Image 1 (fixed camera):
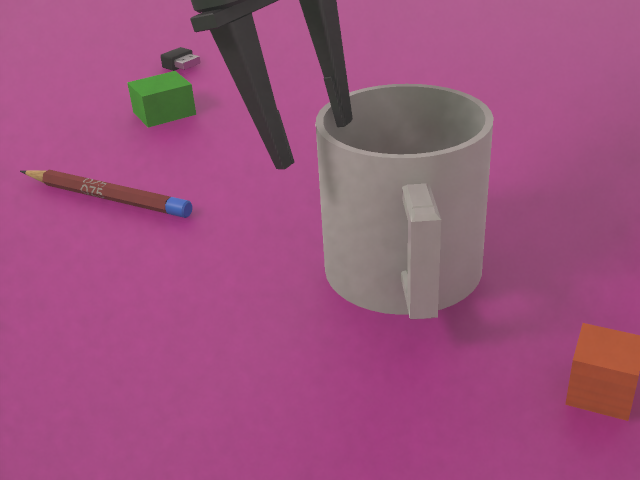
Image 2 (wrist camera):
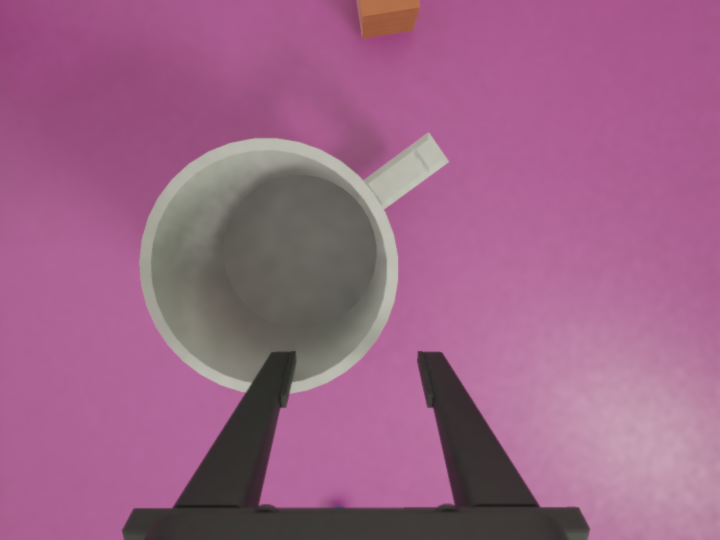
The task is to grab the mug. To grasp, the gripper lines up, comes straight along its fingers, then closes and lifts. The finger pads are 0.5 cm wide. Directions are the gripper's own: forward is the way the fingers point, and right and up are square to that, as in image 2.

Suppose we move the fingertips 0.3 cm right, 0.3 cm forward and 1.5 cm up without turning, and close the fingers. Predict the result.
It's held firmly, and lifts cleanly.
